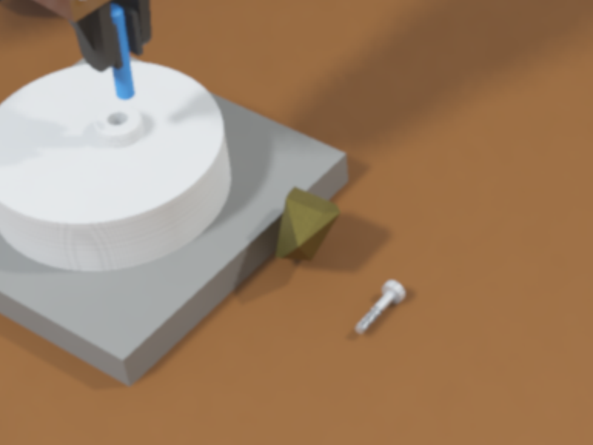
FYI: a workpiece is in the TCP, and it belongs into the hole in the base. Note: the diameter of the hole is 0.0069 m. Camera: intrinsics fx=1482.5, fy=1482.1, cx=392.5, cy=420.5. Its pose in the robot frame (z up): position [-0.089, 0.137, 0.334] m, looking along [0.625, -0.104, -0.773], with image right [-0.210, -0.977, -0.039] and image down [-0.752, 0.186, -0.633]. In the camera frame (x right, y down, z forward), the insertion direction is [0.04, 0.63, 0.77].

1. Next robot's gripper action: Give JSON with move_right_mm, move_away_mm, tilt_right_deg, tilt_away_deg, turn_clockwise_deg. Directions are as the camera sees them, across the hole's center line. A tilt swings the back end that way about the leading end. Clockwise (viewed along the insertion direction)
{"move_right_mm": -4.1, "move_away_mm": 5.2, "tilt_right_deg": -3, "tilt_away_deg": 1, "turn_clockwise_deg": 0}
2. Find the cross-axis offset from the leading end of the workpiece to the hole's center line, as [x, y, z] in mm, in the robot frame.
[5.0, 4.3, 0.0]
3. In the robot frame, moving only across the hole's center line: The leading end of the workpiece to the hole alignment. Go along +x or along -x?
+x
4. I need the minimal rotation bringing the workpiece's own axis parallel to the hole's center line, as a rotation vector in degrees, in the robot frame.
[-3, 1, 0]
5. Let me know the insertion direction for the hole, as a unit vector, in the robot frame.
[0.00, 0.00, -1.00]
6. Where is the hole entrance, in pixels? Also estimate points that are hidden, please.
[117, 118]
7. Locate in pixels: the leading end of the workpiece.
[125, 95]
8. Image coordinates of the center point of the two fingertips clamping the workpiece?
[118, 55]
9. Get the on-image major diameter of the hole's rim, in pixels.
22
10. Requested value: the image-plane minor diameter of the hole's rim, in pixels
14
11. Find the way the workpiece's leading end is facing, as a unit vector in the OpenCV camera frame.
[-0.01, 0.63, 0.78]
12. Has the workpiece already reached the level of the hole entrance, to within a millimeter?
no
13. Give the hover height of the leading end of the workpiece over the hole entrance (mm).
12.0
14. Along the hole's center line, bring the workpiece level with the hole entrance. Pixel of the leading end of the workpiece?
[132, 126]
